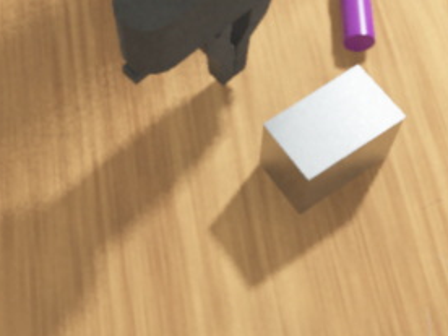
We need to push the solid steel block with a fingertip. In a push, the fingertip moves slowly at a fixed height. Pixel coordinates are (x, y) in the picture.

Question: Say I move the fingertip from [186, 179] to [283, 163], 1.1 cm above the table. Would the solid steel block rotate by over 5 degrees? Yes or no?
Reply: No
